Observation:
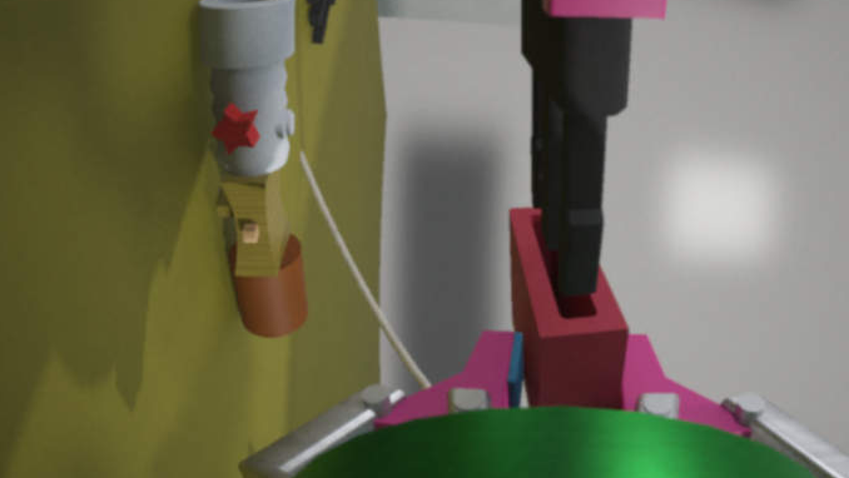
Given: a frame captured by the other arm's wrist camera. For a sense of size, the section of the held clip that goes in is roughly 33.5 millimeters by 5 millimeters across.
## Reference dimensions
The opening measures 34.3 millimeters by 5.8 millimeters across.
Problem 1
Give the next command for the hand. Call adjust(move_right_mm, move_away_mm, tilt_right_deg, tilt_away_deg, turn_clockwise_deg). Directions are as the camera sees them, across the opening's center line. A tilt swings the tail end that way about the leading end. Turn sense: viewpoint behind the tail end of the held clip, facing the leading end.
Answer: adjust(0.0, 5.7, 0, 0, 0)
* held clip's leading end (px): (559, 240)
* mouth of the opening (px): (559, 258)
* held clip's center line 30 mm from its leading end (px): (564, 50)
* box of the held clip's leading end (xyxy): [530, 199, 597, 296]
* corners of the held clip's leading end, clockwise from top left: (530, 201), (557, 199), (597, 293), (561, 296)
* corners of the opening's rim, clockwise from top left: (529, 215), (557, 213), (599, 316), (560, 319)
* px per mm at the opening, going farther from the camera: 3.0
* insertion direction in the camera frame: [-0.01, 0.85, 0.53]
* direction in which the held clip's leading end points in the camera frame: [-0.01, 0.85, 0.53]
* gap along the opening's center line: 6.7 mm
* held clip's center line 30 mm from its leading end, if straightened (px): (564, 50)
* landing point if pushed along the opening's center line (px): (558, 276)
